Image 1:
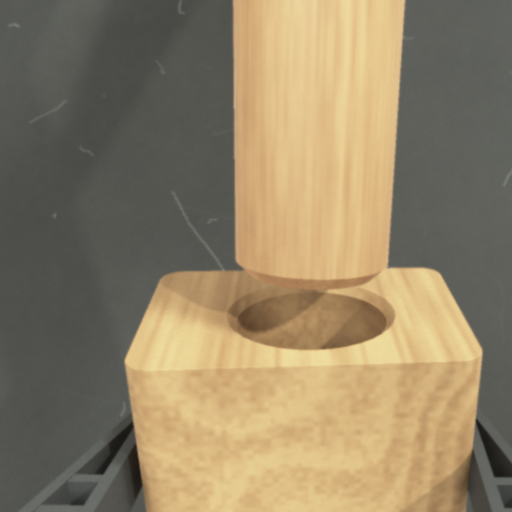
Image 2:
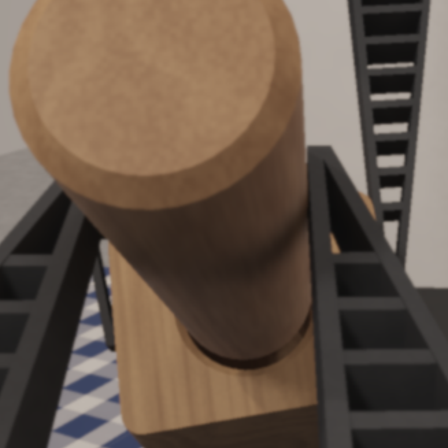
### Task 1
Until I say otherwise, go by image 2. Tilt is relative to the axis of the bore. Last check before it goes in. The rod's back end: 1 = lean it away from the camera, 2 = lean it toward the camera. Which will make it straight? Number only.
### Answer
1

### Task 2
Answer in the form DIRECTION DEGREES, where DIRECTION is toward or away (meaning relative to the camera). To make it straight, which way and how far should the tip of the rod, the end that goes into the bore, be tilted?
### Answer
toward 6

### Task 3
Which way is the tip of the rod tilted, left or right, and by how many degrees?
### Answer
Right, 2 degrees

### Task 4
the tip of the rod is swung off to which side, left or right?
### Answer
right
